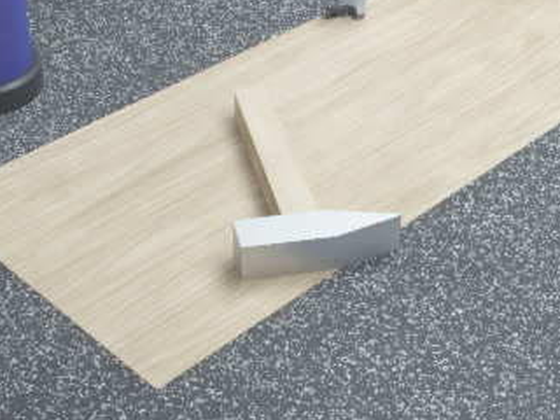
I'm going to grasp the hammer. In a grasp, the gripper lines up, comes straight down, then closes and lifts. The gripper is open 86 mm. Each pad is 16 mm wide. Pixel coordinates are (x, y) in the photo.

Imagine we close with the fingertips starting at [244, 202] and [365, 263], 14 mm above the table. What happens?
It's held firmly, and lifts cleanly.
